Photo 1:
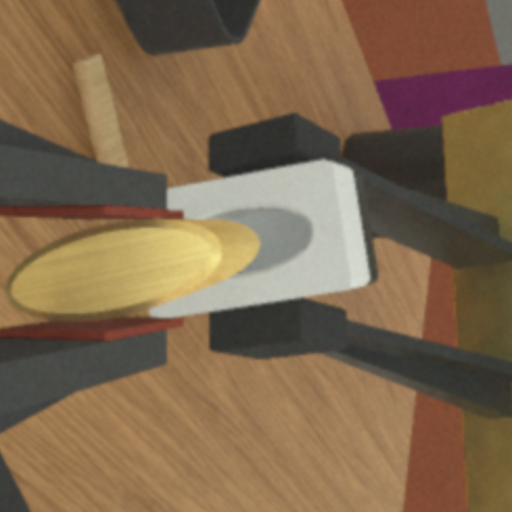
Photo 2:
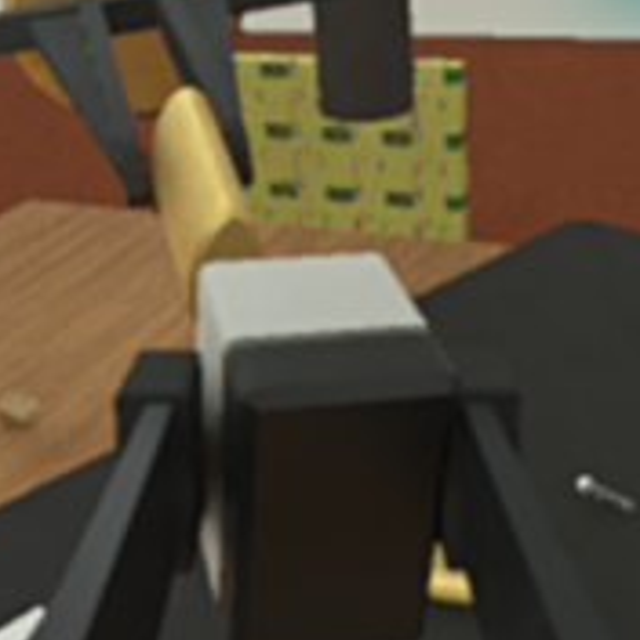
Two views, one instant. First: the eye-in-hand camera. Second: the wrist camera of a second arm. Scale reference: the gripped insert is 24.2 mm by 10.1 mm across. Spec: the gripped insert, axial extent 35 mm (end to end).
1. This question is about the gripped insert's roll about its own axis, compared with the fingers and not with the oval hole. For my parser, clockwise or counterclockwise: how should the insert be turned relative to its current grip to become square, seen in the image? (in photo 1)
clockwise
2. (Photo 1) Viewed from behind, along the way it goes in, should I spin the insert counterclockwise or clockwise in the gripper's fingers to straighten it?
clockwise
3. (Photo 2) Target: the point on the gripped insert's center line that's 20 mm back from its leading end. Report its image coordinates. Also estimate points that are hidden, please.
(198, 202)
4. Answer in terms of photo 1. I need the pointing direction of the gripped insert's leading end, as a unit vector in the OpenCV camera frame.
[0.05, -0.02, 1.00]
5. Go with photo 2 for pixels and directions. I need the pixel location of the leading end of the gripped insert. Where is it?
(226, 281)
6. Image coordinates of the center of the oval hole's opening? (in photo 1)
(239, 241)
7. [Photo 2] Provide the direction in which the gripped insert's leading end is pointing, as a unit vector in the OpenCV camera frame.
[0.26, 0.60, -0.76]
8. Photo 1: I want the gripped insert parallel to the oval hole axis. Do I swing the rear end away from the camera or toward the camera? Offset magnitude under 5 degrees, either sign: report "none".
Away
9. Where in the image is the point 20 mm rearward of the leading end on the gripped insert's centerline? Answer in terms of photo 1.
(144, 264)
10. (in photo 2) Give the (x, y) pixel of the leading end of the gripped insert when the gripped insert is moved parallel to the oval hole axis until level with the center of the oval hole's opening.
(267, 393)
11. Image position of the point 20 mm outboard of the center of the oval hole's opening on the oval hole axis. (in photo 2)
(254, 308)
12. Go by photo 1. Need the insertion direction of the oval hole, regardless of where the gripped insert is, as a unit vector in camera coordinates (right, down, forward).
[0.23, 0.00, 0.97]
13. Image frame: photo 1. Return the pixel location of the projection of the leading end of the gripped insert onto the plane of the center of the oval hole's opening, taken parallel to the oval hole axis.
(240, 255)
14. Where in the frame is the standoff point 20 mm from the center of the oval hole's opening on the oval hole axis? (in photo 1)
(197, 241)
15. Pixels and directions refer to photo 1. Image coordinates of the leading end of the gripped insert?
(177, 258)
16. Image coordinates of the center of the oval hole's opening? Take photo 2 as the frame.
(286, 389)
